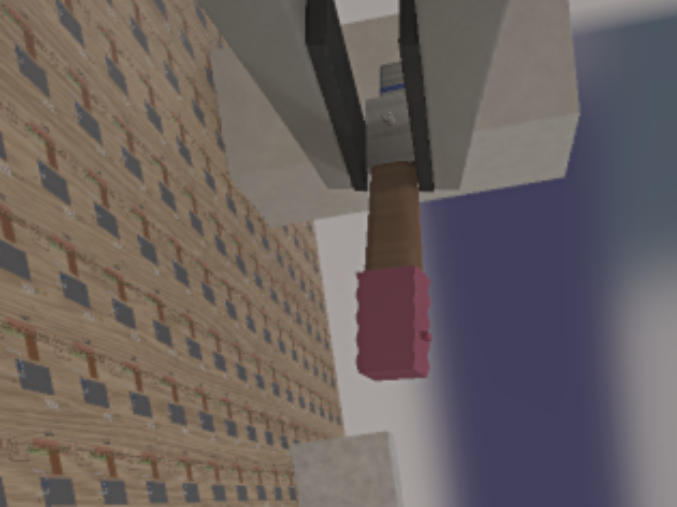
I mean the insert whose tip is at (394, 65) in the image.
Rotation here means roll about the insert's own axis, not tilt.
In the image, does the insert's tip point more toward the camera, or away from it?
Away
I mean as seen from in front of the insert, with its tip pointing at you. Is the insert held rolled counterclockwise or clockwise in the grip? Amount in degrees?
Clockwise, 16.3°
